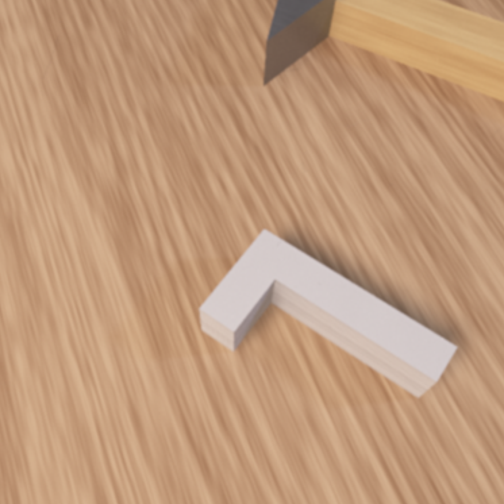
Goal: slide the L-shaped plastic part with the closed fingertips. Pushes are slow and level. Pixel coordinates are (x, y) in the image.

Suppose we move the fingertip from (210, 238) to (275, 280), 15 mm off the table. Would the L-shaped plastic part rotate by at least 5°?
No
